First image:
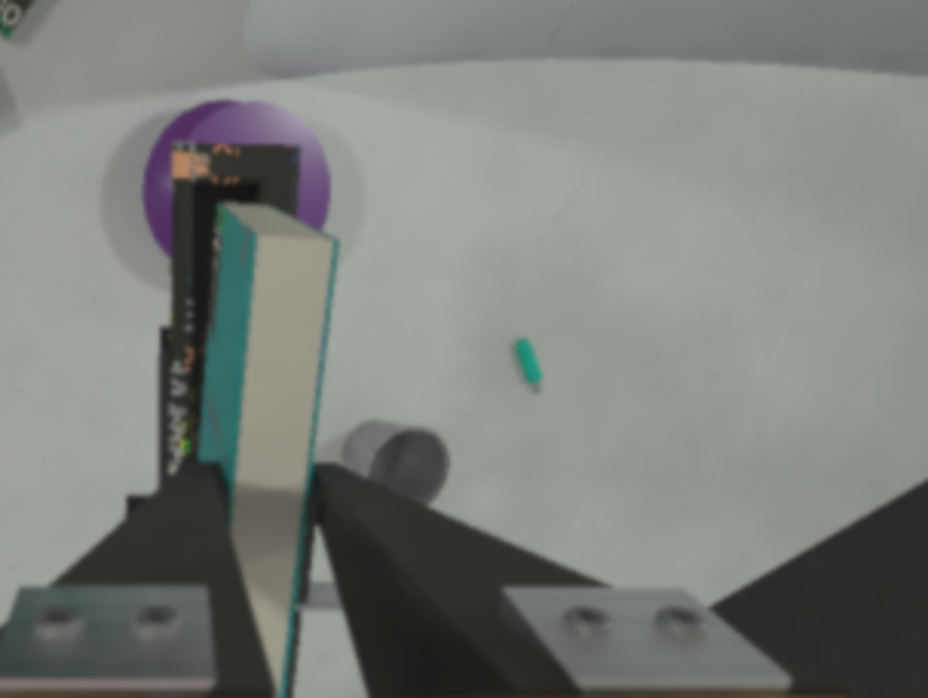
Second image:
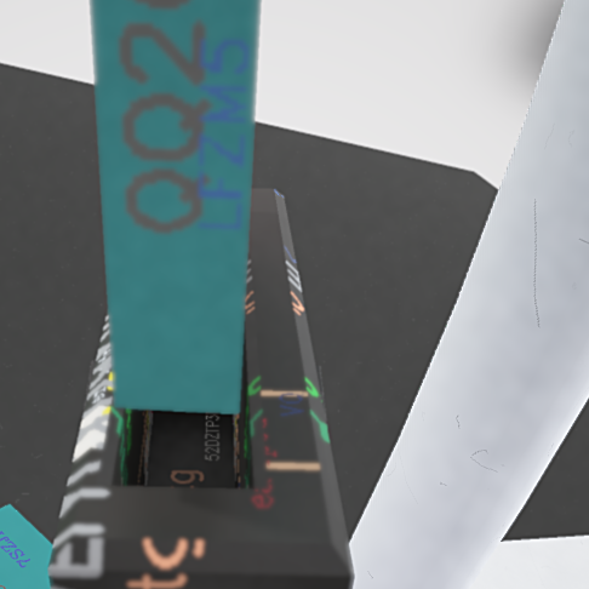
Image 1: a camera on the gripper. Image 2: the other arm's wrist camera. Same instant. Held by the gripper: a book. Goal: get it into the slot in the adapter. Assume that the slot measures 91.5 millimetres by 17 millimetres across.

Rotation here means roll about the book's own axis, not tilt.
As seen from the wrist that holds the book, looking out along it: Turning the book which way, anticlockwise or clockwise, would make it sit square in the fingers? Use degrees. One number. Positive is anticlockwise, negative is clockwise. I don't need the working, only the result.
3

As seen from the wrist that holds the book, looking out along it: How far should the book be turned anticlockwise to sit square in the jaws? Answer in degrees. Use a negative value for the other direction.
3

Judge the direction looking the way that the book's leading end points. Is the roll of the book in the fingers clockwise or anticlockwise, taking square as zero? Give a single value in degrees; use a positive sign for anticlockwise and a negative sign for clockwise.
-3
